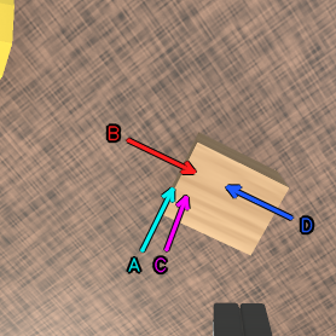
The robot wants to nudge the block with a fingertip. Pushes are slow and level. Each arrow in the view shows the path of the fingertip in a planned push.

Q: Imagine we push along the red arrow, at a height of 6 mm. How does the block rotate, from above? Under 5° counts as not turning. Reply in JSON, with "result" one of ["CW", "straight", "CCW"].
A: {"result": "straight"}

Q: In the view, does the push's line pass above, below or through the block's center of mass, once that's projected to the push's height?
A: Through it

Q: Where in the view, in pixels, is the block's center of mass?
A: [223, 191]
